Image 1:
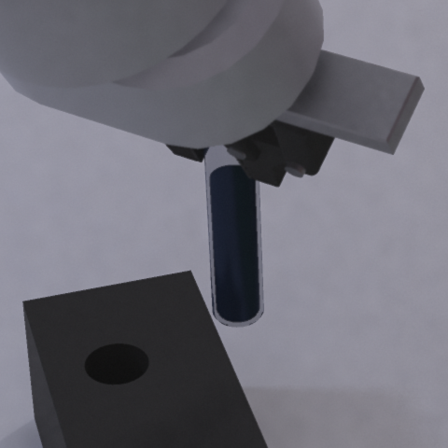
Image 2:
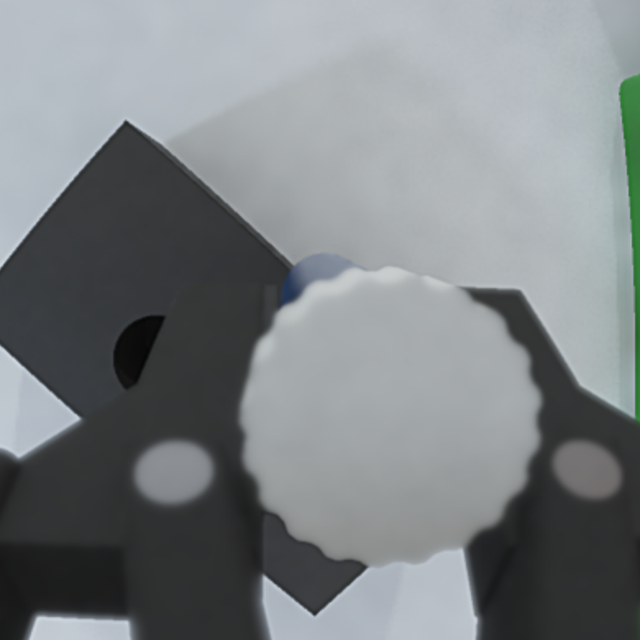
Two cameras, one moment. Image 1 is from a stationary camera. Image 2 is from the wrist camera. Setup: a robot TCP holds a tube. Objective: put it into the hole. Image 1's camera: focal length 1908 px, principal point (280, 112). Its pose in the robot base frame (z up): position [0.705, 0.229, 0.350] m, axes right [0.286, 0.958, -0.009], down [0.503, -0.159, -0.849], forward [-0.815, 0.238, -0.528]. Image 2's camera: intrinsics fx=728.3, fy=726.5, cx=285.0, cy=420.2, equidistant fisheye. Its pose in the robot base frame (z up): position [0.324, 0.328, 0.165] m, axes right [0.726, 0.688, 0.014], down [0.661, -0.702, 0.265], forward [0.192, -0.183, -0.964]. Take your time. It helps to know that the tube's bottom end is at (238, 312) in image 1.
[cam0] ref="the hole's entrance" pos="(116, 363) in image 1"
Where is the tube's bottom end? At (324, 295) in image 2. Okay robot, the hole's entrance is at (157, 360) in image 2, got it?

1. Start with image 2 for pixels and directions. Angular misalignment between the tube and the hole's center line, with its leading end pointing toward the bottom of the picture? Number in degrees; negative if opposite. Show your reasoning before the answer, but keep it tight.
Leading end at (324, 295)
50 mm back along its center line: (354, 351)
If it were straight, that would be at (364, 351)
The difference has a component of 0.4 px toward the bottom of the picture
At about 11.56 px/mm, that's 0.4 / 11.56 = 0.0 mm
Its tail end leans asin(0.0 / 50) = 0° that way
=> 0

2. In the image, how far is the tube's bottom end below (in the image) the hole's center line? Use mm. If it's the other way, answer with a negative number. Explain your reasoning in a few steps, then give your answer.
Leading end at (324, 295), hole at (157, 360)
Gap along the axis ≈ 18.4 mm
Pushed straight in, it lands at (317, 285)
Its miss has a component of 74.0 px toward the top of the picture
Scale that way ≈ 5.52 px/mm
Offset = 74.0 / 5.52 = 13.4 mm
=> -13.4

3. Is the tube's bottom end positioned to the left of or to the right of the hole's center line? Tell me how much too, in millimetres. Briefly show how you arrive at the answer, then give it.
Leading end at (324, 295), hole at (157, 360)
Gap along the axis ≈ 18.4 mm
Pushed straight in, it lands at (317, 285)
Its miss has a component of 162.0 px to the right
Scale that way ≈ 5.59 px/mm
Offset = 162.0 / 5.59 = 29.0 mm
=> 29.0 mm right

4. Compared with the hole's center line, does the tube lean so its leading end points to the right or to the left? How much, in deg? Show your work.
Leading end at (324, 295)
50 mm back along its center line: (354, 351)
If it were straight, that would be at (364, 351)
The difference has a component of 9.5 px to the left
At about 11.69 px/mm, that's 9.5 / 11.69 = 0.8 mm
Its tail end leans asin(0.8 / 50) = 1° that way, so its leading end points to the right
=> 1° right
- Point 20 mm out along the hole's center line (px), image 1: (112, 302)
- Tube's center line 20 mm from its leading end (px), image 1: (235, 248)
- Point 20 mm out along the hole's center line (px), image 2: (137, 383)
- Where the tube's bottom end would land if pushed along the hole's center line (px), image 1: (239, 369)
